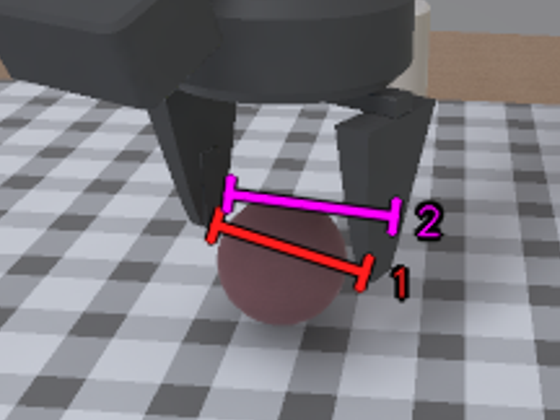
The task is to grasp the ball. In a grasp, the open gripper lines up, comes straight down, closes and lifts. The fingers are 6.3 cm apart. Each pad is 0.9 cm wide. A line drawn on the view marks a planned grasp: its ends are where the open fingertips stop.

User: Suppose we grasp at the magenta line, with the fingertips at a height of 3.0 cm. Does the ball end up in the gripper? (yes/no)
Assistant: no
